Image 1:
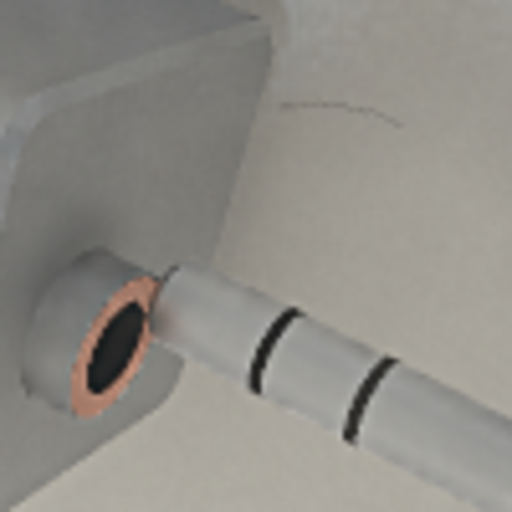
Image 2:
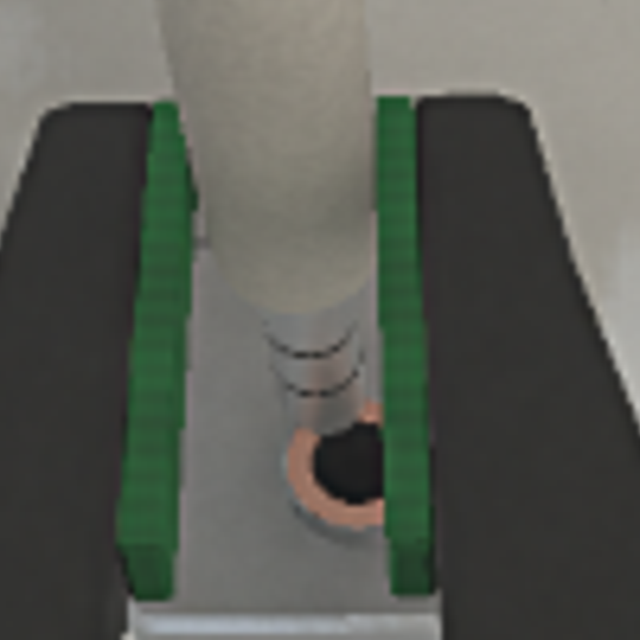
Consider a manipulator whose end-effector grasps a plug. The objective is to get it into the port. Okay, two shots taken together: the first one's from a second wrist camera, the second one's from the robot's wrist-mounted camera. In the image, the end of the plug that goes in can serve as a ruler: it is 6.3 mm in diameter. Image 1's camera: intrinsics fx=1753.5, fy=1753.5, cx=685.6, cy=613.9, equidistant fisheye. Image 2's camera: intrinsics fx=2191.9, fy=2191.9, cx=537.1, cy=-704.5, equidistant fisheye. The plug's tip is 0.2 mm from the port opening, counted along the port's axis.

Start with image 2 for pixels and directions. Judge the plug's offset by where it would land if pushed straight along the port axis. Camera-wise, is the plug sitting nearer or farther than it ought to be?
farther
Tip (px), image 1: [165, 295]
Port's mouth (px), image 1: [115, 347]
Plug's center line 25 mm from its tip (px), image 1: [479, 455]
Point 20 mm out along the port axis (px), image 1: [369, 478]
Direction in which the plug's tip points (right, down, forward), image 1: [-0.89, -0.46, 0.05]
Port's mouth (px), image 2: [357, 462]
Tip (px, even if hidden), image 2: [323, 400]
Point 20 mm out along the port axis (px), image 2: [343, 364]
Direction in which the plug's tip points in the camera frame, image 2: [-0.02, 0.76, 0.65]
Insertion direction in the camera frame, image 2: [-0.02, 0.77, 0.64]
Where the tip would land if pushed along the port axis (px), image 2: [323, 401]
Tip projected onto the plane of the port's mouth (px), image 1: [163, 294]
